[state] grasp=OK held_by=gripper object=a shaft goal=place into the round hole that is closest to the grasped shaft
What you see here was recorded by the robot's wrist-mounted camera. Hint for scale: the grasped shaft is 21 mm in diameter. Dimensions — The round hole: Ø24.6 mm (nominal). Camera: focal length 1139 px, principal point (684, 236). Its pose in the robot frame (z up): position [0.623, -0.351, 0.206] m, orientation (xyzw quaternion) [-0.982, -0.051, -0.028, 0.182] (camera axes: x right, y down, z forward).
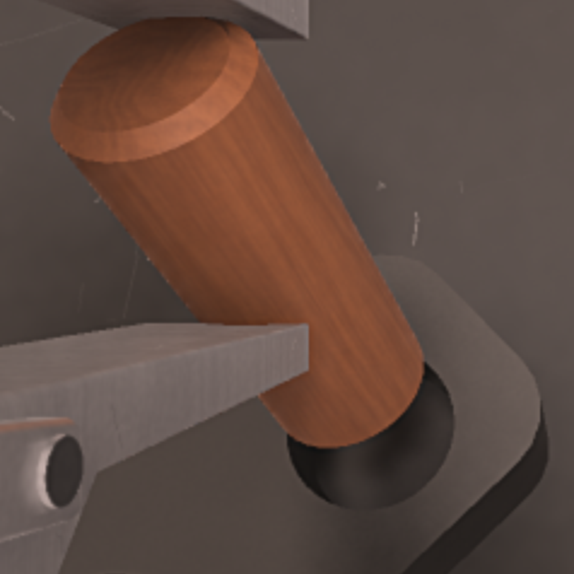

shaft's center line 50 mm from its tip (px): (186, 133)
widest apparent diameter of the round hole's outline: 172 px
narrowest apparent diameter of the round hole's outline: 157 px
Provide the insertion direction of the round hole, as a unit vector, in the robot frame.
[0.00, 0.00, -1.00]
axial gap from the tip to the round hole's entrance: 15.2 mm
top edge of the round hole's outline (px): (379, 347)
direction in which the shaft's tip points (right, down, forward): [0.13, 0.63, 0.77]
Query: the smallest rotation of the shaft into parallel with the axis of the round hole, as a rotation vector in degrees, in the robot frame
[18, 13, 0]
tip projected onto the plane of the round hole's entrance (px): (373, 410)
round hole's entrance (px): (371, 426)
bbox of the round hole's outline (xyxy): [286, 347, 454, 509]
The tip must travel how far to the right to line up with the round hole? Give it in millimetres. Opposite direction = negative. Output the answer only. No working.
-0.1
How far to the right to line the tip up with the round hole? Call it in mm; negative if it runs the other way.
-0.1
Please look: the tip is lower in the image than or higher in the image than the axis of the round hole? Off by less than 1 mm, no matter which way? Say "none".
higher
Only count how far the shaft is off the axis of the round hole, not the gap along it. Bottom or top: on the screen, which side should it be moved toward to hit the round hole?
bottom
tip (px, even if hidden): (353, 386)
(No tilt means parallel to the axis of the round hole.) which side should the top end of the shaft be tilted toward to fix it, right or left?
right
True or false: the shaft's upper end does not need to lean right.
false
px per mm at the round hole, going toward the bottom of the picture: 6.7
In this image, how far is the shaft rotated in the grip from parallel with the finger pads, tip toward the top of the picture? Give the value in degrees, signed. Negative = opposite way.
-39.1
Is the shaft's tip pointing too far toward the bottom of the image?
Yes
